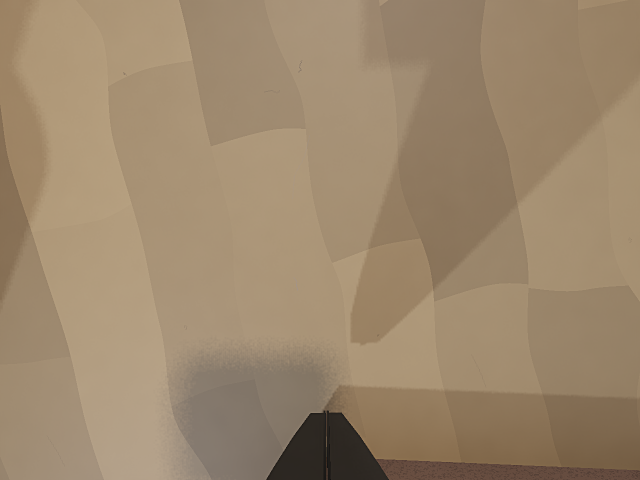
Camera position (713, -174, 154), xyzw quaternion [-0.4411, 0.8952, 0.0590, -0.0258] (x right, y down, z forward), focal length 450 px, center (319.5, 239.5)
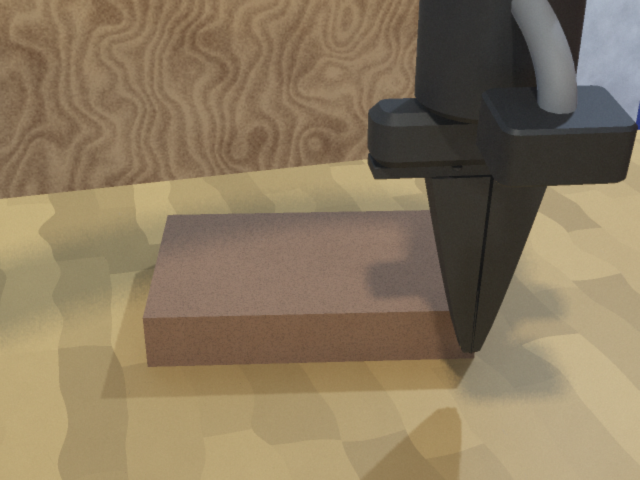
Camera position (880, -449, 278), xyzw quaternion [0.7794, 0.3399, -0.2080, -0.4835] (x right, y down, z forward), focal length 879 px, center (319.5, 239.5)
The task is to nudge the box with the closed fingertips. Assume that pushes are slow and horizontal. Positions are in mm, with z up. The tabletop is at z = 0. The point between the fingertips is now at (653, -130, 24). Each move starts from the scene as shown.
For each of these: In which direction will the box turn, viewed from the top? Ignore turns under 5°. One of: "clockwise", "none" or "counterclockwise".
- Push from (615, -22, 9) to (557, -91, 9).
none
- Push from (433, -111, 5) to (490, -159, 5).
counterclockwise
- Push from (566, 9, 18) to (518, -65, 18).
counterclockwise
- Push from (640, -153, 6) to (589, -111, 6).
counterclockwise
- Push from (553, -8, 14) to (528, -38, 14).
counterclockwise
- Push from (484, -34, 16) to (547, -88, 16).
clockwise
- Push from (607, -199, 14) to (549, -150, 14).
none
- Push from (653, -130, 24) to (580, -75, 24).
counterclockwise
